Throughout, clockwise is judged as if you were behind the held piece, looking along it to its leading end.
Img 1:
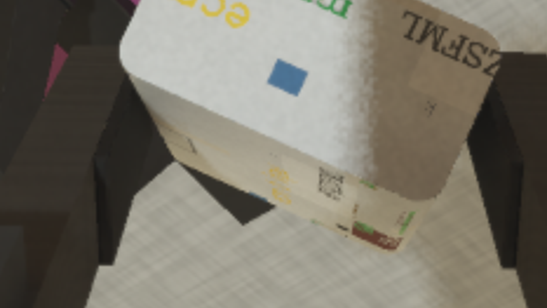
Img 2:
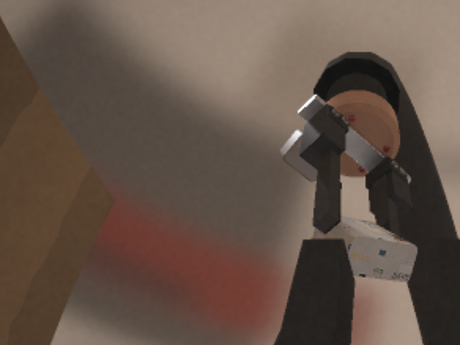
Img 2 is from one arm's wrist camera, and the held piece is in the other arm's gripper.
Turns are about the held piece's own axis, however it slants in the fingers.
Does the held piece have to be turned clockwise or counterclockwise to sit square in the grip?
Counterclockwise

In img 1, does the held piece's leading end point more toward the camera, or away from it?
Away

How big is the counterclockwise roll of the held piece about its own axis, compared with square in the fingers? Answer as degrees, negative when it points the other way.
-24
